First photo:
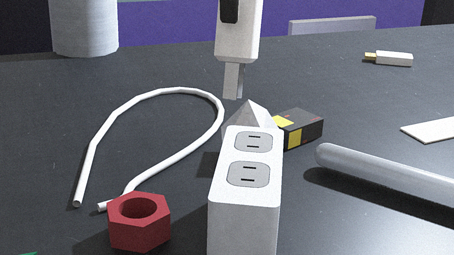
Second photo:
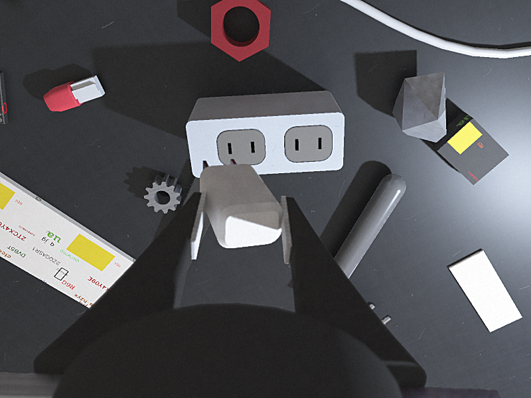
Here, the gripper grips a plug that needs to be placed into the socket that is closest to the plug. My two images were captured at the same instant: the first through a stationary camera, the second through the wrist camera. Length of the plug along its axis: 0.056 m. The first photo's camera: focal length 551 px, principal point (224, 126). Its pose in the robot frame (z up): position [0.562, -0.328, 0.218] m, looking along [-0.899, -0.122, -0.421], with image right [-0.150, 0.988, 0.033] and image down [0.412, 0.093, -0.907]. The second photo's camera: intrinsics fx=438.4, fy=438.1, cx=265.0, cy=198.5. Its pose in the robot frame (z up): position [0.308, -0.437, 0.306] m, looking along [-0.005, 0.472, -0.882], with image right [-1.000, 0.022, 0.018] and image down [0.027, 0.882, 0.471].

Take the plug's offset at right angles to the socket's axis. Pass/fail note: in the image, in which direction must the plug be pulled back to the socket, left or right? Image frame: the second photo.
Right
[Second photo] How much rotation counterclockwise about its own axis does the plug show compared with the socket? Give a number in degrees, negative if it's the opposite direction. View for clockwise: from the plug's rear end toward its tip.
-7
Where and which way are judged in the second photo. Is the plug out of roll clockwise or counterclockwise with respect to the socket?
Clockwise
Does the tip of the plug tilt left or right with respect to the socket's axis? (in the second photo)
Left
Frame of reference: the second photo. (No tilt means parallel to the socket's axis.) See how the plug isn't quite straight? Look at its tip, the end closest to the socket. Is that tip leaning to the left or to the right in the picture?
Left
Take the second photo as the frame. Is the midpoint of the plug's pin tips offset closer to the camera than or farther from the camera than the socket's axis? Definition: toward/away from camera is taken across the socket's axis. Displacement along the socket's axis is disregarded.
Closer
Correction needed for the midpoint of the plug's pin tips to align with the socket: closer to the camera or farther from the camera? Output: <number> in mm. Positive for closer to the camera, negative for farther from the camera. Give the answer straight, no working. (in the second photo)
-7
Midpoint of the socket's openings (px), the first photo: (248, 173)
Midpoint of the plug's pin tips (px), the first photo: (232, 98)
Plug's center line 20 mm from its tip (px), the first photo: (236, 55)
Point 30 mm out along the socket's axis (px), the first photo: (251, 119)
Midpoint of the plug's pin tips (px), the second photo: (218, 165)
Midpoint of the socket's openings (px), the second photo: (241, 147)
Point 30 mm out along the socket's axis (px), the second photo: (239, 170)
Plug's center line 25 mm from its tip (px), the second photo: (231, 189)
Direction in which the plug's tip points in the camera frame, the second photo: [-0.30, -0.45, 0.84]
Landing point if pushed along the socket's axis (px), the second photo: (224, 133)
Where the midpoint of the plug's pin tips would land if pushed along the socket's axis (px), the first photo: (229, 180)
